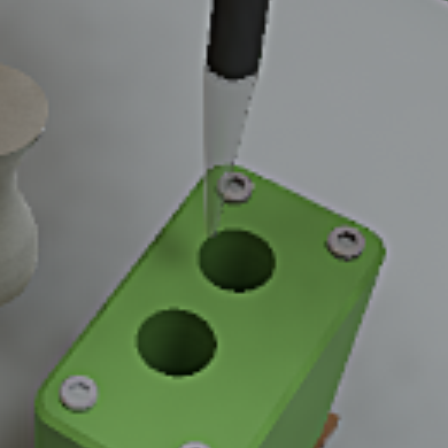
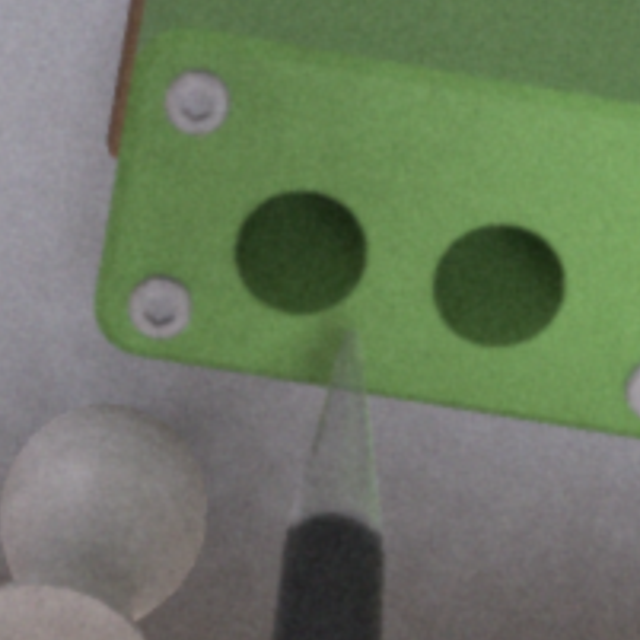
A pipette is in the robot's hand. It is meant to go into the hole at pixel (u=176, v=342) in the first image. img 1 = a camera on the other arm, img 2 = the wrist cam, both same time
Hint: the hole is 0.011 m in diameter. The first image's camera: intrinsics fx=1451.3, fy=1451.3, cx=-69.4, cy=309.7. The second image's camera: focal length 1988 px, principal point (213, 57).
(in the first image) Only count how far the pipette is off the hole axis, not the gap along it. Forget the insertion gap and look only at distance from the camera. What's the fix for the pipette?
Move it toward the camera.
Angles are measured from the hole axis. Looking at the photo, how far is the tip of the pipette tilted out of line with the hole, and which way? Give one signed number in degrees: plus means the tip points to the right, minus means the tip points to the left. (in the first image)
2°
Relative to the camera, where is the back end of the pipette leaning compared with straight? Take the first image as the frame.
Away from the camera
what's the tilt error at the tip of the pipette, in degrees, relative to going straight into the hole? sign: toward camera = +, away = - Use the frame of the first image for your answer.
+6°
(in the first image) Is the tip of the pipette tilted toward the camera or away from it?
toward
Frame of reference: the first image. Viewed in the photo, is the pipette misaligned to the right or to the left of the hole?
Right
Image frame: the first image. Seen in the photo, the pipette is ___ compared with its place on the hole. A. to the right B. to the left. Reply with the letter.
A
